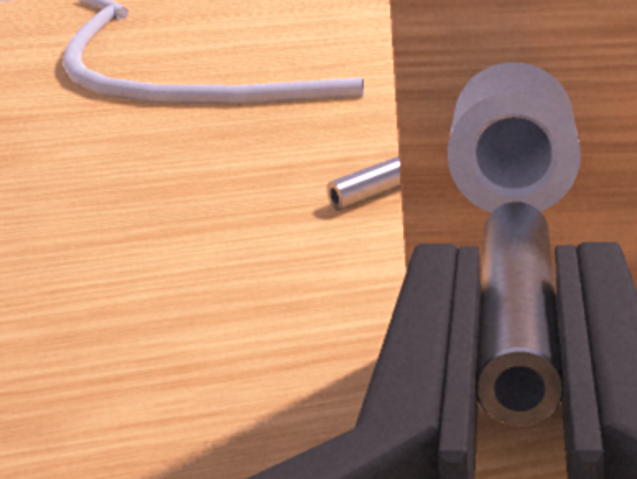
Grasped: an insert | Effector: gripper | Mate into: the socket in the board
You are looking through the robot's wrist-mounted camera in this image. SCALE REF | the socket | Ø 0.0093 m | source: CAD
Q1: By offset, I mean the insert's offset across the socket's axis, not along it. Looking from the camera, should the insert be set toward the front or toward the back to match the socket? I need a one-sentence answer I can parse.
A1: It should be set toward the front.

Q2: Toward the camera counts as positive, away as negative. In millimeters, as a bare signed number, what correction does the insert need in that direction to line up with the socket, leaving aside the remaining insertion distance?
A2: 5.8

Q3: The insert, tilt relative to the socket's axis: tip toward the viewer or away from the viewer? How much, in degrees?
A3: 0°

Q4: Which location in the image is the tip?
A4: [516, 231]

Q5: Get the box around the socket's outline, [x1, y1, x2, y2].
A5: [475, 119, 552, 191]

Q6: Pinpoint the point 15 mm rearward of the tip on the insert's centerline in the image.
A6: [518, 311]

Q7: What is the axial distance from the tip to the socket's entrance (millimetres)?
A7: 7.8

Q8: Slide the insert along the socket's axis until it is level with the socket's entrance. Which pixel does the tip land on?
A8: [515, 199]

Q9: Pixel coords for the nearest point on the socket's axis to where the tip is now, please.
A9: [514, 184]

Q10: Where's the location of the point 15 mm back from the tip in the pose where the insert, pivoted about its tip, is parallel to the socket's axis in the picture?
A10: [517, 311]

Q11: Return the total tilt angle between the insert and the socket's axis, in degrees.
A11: 0
